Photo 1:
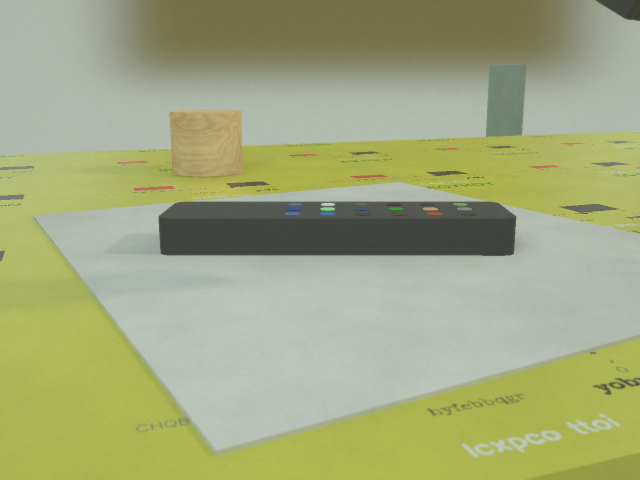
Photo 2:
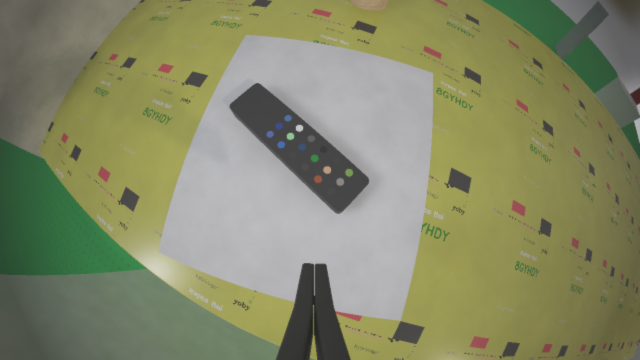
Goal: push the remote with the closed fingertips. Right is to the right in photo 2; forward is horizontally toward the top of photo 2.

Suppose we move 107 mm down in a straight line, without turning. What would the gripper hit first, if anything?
The table
